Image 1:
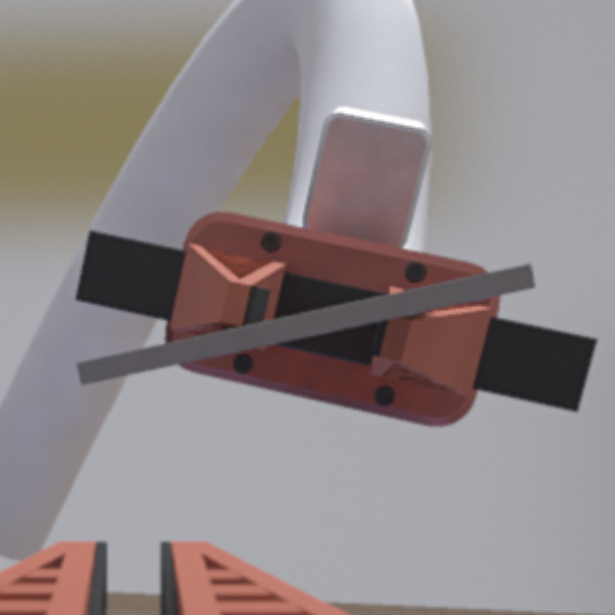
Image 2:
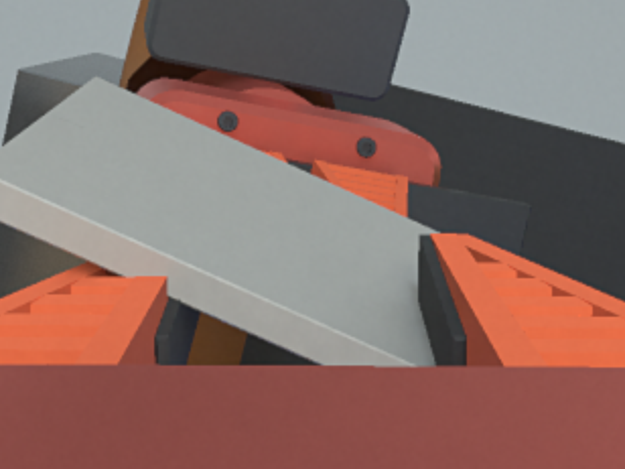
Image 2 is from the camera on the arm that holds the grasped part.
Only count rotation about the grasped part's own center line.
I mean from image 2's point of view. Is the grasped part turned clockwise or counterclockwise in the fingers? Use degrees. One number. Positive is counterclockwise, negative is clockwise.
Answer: -25
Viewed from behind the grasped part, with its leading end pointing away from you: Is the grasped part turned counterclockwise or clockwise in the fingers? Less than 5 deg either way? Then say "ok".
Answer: Clockwise
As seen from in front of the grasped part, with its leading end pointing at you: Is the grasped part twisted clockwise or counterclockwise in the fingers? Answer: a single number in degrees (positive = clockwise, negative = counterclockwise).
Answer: -25
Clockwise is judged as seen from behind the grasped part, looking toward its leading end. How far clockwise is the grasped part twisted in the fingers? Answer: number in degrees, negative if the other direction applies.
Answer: +25
